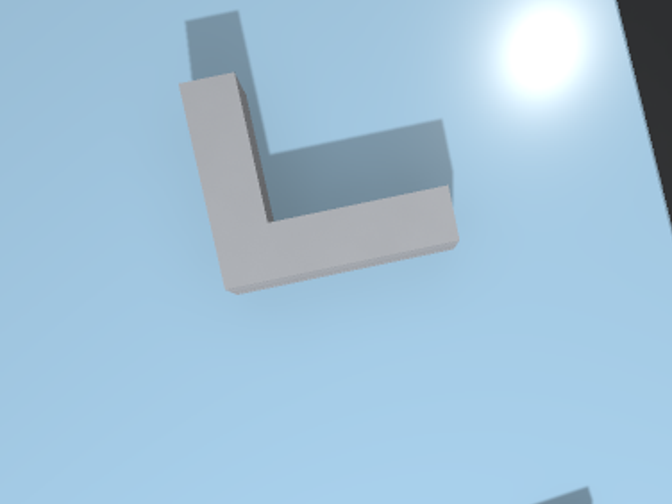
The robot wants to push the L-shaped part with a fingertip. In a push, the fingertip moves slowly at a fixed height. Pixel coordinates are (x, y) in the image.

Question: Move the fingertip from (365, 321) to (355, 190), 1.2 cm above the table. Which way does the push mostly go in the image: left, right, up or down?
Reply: up

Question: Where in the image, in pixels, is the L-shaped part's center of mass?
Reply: (297, 211)

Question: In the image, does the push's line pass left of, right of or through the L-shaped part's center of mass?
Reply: Right of it

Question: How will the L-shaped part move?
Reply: It slides, and turns counterclockwise by about 30° (seen from above).
